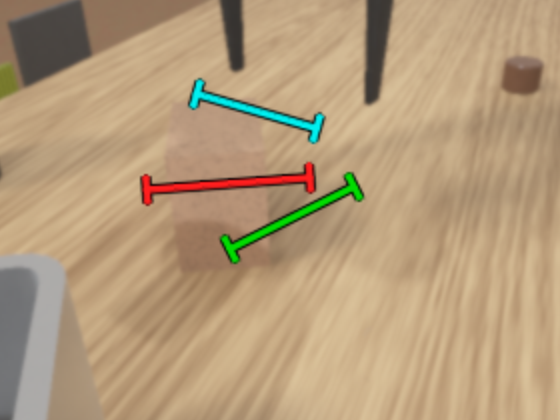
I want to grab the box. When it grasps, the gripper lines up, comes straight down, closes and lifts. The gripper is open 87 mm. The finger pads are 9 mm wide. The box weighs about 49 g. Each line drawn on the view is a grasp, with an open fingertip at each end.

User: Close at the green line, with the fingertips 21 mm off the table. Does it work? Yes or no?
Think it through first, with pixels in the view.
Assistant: Open fingertips: [230, 249] and [354, 186]
Way in: clear.
The fingers overlap it by 43 mm from their tips.
They only catch its edge, so the first finger pushes it aside.
Answer: No
